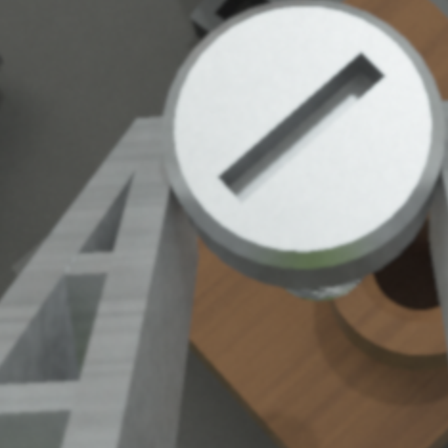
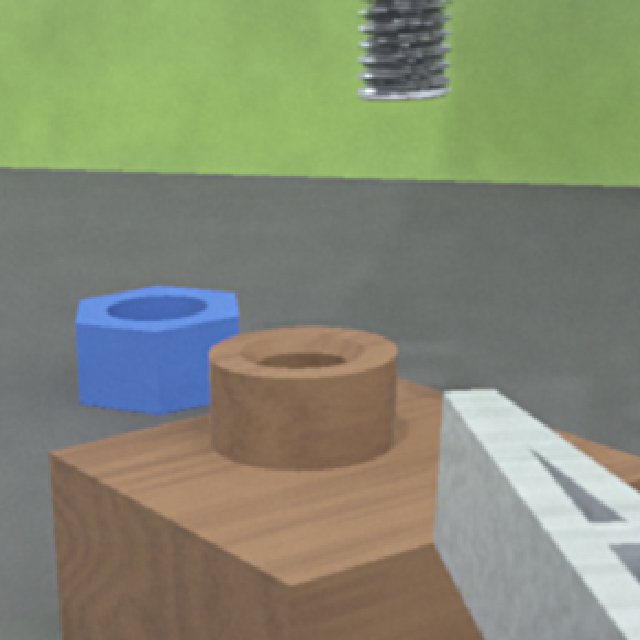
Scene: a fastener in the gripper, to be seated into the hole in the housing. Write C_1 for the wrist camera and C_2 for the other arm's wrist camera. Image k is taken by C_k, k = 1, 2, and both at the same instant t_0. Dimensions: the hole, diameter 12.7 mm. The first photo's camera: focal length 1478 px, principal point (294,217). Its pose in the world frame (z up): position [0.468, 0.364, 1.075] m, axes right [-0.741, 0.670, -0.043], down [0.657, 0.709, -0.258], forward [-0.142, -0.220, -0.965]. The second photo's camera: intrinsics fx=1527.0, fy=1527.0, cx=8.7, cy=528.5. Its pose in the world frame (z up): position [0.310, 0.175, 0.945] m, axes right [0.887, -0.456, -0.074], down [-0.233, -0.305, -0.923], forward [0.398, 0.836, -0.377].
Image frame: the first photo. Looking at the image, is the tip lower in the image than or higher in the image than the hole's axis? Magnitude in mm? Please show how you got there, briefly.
Tip at (318,249), hole at (420,260)
Gap along the axis ≈ 32.2 mm
Pushed straight in, it lands at (325,308)
Its miss has a component of 46.9 px down in the image
Scale that way ≈ 7.5 px/mm
Offset = 46.9 / 7.5 = 6.3 mm
So: Lower, 6.3 mm
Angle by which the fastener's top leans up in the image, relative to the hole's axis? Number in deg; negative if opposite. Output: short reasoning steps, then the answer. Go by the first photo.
Tip at (318,249)
30 mm back along its center line: (308,174)
If it were straight, that would be at (308,170)
The difference has a component of 4.6 px down in the image
At about 10.73 px/mm, that's 4.6 / 10.73 = 0.4 mm
Its top leans asin(0.4 / 30) = 1° that way, so its tip points up in the image
So: -1
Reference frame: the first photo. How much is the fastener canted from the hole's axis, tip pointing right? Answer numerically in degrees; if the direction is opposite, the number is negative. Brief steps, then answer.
Tip at (318,249)
30 mm back along its center line: (308,174)
If it were straight, that would be at (308,170)
The difference has a component of 0.2 px left
At about 11.25 px/mm, that's 0.2 / 11.25 = 0.0 mm
Its top leans asin(0.0 / 30) = 0° that way
So: 0
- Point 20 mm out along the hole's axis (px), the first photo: (426,221)
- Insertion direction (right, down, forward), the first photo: [0.04, 0.26, 0.97]
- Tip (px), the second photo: (403,95)
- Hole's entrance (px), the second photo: (302,351)
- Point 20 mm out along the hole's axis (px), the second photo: (301,202)
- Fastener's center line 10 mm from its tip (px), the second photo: (405,14)
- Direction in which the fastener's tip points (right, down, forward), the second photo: [0.07, 0.93, 0.36]
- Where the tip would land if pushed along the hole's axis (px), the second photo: (398,338)
